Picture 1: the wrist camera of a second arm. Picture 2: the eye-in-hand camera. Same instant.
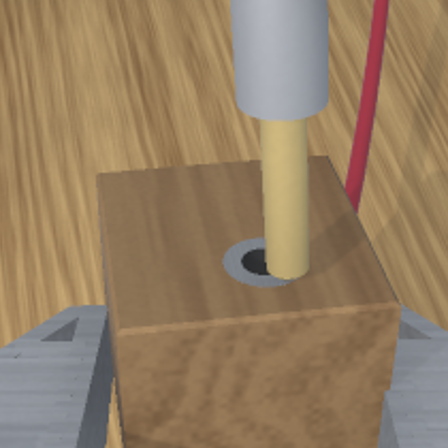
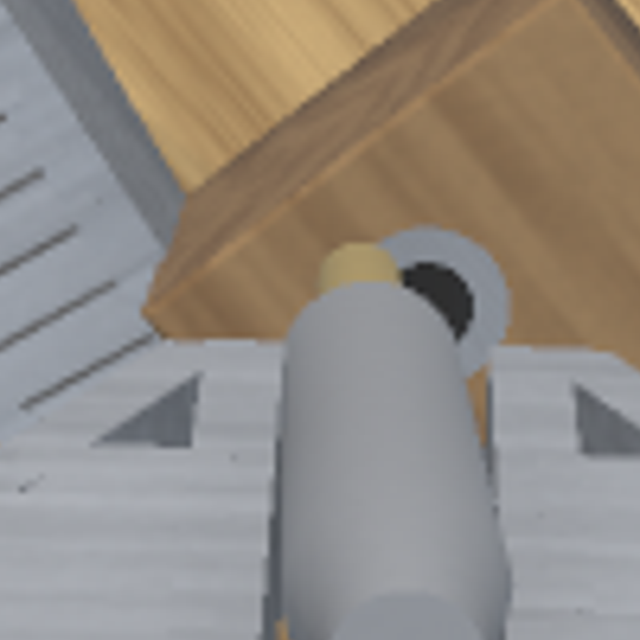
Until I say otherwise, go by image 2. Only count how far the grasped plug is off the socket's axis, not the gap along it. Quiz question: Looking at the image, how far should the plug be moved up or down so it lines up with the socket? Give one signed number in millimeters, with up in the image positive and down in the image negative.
-1.7 mm

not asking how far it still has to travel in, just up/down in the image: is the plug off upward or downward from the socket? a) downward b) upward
b

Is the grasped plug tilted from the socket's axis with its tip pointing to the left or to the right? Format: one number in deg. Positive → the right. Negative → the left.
-3

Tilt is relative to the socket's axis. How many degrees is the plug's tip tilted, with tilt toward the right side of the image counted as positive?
-3°

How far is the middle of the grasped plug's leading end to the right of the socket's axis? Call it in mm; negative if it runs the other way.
-3.3

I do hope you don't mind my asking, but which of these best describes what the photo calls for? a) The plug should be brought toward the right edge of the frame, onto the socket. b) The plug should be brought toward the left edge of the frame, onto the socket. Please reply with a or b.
a

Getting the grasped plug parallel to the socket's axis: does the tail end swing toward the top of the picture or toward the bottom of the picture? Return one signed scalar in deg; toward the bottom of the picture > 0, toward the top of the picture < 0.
2

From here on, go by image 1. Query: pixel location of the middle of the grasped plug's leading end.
(287, 271)

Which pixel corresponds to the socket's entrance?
(265, 261)

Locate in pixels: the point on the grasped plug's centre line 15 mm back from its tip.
(283, 130)

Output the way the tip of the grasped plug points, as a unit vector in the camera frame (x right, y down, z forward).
[0.05, 0.74, 0.67]

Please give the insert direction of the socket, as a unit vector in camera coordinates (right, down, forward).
[-0.02, 0.75, 0.66]

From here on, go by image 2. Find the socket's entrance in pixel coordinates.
(426, 308)

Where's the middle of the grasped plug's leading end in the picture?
(359, 279)

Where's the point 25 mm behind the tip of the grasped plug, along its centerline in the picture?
(375, 411)

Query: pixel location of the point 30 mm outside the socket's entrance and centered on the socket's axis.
(422, 506)

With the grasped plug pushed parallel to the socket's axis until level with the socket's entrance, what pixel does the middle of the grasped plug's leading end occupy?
(359, 273)

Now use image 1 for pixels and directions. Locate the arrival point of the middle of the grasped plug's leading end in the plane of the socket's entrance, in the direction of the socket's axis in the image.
(287, 281)

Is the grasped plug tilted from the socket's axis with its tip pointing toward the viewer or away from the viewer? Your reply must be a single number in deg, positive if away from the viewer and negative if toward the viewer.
1

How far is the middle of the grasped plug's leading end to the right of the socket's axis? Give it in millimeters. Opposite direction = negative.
2.2

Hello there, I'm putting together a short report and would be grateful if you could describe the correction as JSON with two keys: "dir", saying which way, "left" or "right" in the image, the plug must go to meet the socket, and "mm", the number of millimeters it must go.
{"dir": "left", "mm": 2.2}

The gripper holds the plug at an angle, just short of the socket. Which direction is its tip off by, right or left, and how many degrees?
Right, 4 degrees

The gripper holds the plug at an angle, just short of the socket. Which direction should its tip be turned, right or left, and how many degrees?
Left, 4 degrees
